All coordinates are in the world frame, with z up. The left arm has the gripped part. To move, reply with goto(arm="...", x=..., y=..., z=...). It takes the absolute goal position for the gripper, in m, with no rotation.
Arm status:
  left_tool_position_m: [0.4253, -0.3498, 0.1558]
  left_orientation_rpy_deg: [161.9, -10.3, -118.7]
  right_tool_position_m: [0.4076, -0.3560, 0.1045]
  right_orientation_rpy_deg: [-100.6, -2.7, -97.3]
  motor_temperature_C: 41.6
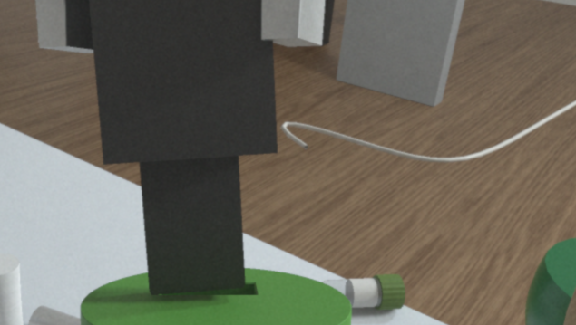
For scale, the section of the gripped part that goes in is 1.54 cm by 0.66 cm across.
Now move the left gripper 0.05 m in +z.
goto(arm="left", x=0.4253, y=-0.3498, z=0.2058)
